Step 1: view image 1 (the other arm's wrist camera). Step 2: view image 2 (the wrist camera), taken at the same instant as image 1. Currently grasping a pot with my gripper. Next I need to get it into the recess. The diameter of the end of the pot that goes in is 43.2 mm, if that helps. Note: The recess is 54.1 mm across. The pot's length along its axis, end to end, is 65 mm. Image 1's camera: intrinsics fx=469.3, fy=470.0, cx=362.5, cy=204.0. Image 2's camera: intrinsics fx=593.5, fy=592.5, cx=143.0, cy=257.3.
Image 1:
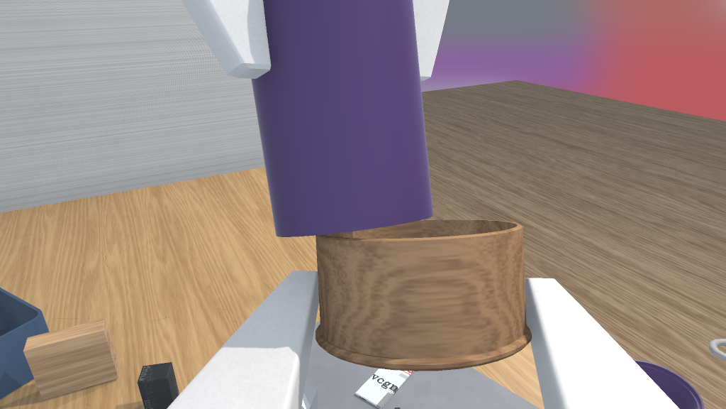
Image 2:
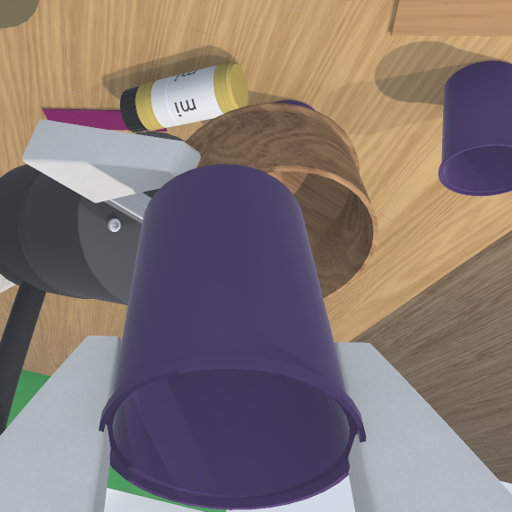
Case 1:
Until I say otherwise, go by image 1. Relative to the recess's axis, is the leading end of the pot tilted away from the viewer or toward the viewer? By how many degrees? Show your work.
If it were straight, the pot would be seen about 86° from end-on
It's seen about 86° from end-on
Its rear end leans 86 - 86 = 0°
=> 0°

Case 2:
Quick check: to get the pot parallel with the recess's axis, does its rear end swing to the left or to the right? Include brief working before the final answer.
Leading end at [354, 224]
50 mm back along its center line: [331, 43]
If it were straight, that would be at [345, 41]
The difference has a component of 14.0 px to the left
At about 3.65 px/mm, that's 14.0 / 3.65 = 3.8 mm
Its rear end leans asin(3.8 / 50) = 4° that way, so its leading end points to the right
=> Right

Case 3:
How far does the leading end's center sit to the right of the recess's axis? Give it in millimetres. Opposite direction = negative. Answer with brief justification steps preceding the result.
Leading end at [354, 224], recess at [416, 227]
Gap along the axis ≈ 1.8 mm
Pushed straight in, it lands at [355, 231]
Its miss has a component of 61.2 px to the left
Scale that way ≈ 3.59 px/mm
Offset = 61.2 / 3.59 = 17.0 mm
=> -17.0

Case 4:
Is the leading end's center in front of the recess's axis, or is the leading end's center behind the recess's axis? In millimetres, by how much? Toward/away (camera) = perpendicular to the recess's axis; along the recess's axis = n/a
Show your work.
Image 1: leading end at [354, 224], recess at [416, 227]
Image 2: leading end at [221, 232], recess at [273, 249]
Let g be the gap along the axis, d the offset away from image 1's camera, and s the offset to the right in image 1
s ≈ -17.1 mm
In image 1 it looks 1.4 mm out along the axis: 1.0 g + 0.09 d + 0.01 s = 1.4
In image 2 it looks -12.5 mm across the axis (right is positive): 0.81 d + 0.58 s = -12.5
Solving: g = 1.9 mm, d = -3.2 mm
=> In front, 3.2 mm
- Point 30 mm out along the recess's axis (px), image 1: [411, 120]
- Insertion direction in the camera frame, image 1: [0.05, 1.00, 0.03]
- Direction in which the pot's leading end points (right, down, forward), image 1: [0.13, 0.99, 0.03]
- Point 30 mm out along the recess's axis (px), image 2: [290, 333]
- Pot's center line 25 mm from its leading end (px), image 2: [223, 297]
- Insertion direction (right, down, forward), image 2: [0.02, -0.70, 0.72]
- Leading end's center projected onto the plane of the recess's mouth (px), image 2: [221, 227]

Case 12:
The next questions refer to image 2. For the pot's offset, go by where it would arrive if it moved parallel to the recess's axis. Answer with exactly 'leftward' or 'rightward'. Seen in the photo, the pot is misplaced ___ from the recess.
leftward
